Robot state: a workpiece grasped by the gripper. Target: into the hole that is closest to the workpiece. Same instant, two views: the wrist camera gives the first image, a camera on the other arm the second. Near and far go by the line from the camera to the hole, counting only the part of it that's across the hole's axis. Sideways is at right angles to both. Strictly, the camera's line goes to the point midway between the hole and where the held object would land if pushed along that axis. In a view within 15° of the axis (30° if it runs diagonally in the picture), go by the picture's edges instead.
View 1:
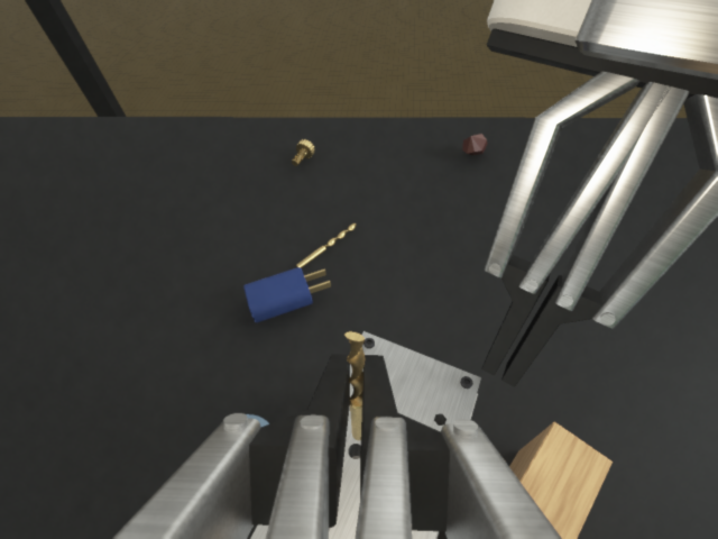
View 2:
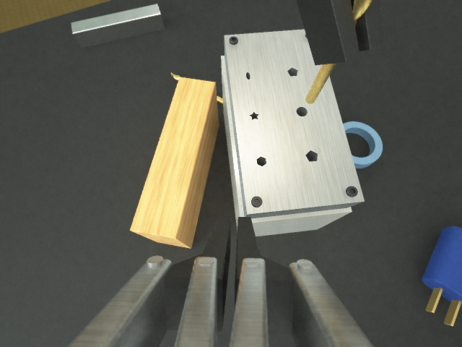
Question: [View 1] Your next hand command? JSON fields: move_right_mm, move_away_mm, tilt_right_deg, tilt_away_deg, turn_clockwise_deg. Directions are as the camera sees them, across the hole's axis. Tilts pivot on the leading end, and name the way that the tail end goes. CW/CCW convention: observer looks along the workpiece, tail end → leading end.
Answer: {"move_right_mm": -1.5, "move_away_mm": -1.7, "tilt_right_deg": 0, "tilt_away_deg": 0, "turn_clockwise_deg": 0}
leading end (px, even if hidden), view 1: [358, 434]
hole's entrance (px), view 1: [355, 451]
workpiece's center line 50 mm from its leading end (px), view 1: [356, 373]
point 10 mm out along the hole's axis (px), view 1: [355, 443]
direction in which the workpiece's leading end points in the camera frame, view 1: [0.02, 0.65, 0.76]
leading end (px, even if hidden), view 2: [309, 100]
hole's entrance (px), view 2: [301, 111]
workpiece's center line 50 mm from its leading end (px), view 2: [357, 11]
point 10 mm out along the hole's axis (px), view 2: [307, 101]
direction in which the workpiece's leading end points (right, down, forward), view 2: [-0.01, 0.32, 0.95]
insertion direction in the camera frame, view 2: [-0.01, 0.32, 0.95]
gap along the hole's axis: 15 mm
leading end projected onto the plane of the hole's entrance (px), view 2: [301, 115]
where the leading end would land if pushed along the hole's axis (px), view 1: [359, 446]
